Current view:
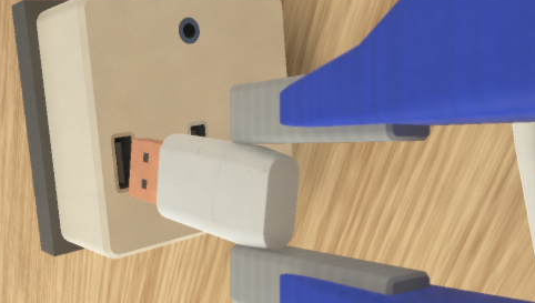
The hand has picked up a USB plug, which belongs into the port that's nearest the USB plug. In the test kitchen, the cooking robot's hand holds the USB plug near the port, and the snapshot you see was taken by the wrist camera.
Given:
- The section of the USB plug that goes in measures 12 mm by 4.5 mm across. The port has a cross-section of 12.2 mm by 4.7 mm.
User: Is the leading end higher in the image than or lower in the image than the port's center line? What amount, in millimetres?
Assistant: lower, 1 mm
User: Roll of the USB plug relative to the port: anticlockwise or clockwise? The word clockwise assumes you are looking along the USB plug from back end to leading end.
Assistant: clockwise
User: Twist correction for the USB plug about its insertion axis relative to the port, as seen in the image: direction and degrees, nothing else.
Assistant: counterclockwise 8.3°
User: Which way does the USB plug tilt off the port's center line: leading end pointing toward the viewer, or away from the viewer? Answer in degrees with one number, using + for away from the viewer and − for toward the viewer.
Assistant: -1.7
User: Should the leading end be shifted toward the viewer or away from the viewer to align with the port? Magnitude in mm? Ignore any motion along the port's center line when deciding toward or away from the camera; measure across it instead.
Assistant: away, 5 mm
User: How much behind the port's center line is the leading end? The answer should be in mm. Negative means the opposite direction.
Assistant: -5
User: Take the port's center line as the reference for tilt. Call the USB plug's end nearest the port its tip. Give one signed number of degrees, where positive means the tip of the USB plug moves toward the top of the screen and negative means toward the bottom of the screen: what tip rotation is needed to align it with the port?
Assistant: -4.1
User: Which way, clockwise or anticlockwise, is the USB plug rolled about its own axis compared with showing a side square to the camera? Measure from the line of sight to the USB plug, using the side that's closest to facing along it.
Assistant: anticlockwise
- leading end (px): (138, 166)
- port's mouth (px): (125, 162)
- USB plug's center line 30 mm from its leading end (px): (238, 192)
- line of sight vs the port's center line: 31.2°
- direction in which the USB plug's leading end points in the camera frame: [-0.55, -0.12, 0.83]
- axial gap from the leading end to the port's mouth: 15 mm
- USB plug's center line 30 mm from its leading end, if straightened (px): (236, 178)
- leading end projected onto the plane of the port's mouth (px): (104, 162)
